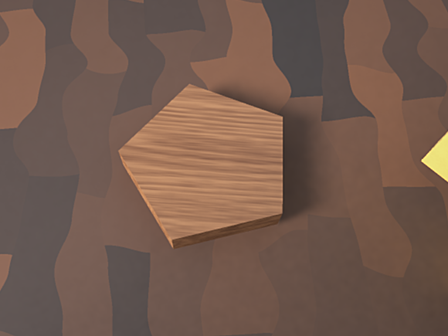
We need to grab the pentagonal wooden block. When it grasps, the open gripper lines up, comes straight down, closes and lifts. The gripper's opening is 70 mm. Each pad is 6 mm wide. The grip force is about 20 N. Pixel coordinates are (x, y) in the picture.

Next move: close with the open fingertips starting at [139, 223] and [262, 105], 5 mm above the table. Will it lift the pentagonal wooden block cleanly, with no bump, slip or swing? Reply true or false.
true
